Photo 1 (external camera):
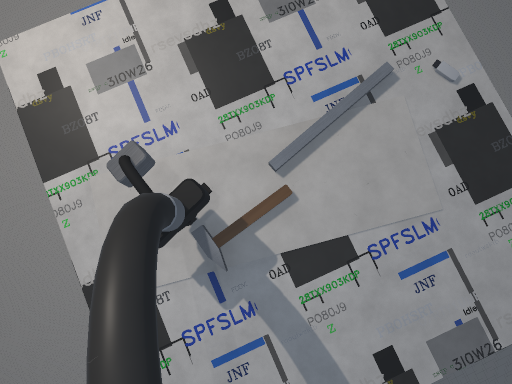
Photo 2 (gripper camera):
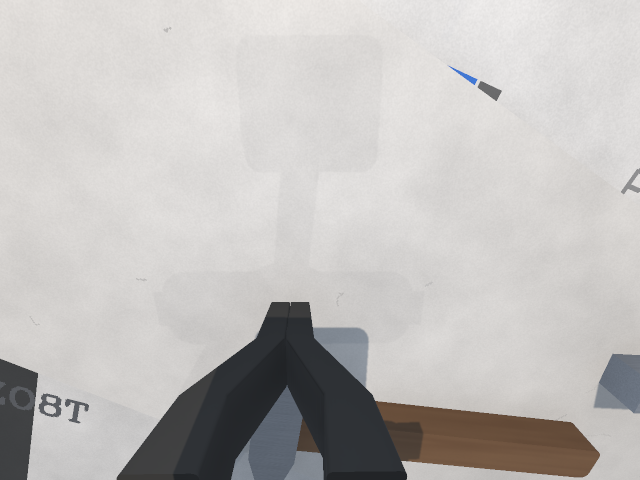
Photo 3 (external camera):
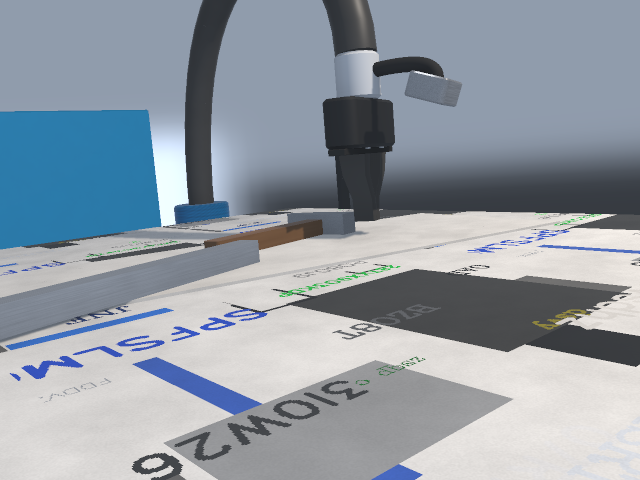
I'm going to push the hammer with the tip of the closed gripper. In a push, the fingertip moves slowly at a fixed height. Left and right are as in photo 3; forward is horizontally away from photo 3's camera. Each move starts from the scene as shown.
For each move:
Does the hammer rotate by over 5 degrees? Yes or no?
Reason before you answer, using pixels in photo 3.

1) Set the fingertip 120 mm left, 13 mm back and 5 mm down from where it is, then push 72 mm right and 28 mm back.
Center of mass: (318, 224)
Path: (249, 235) to (321, 233)
Looking along the push, its line passes 63 mm right of the center of mass.
Pushing on the right turns it counterclockwise.
Answer: Yes

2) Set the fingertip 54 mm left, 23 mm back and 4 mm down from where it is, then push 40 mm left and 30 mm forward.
Center of mass: (318, 224)
Path: (315, 231) to (277, 230)
Looking along the push, its line passes 42 mm left of the center of mass.
Pushing on the left turns it clockwise.
Answer: Yes

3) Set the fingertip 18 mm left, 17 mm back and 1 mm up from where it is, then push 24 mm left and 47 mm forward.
Center of mass: (318, 224)
Path: (350, 222) to (326, 219)
Looking along the push, its line passes 10 mm right of the center of mass.
Pushing on the right turns it counterclockwise.
Answer: Yes

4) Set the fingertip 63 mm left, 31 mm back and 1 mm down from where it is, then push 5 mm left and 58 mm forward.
Center of mass: (318, 224)
Path: (305, 230) to (301, 223)
Looking along the push, its line passes 18 mm left of the center of mass.
Pushing on the left turns it clockwise.
Answer: Yes

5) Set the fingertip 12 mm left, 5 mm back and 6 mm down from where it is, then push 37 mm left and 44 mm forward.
Center of mass: (318, 224)
Path: (356, 227) to (320, 225)
Looking along the push, its line passes 9 mm right of the center of mass.
Pushing on the right turns it counterclockwise.
Answer: Yes

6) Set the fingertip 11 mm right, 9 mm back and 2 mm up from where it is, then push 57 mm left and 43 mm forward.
Center of mass: (318, 224)
Path: (378, 218) to (321, 218)
Looking along the push, its line passes 8 mm right of the center of mass.
Pushing on the right turns it counterclockwise.
Answer: Yes
